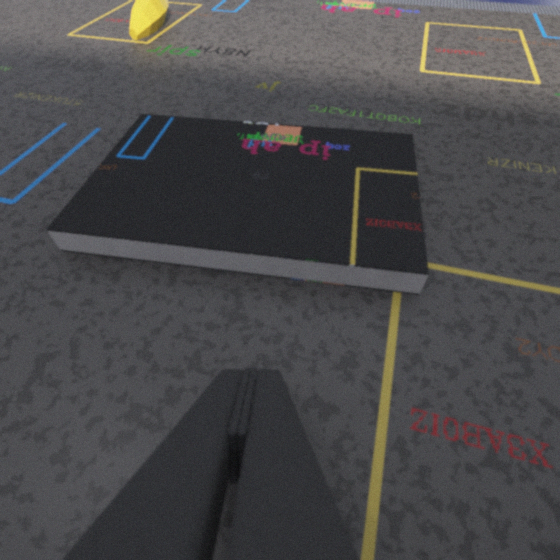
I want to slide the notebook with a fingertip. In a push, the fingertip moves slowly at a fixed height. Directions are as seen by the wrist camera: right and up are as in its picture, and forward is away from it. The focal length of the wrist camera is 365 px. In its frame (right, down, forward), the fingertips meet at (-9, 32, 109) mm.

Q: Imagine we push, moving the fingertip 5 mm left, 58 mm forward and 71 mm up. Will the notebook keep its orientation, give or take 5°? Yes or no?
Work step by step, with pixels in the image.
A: The push goes from (251, 386) to (249, 193).
In the image, it goes mostly up.
The center of mass is at (253, 186).
The push's line passes through the center of mass.
Pushing up, through the center of mass, slides it with almost no turn.
Answer: Yes
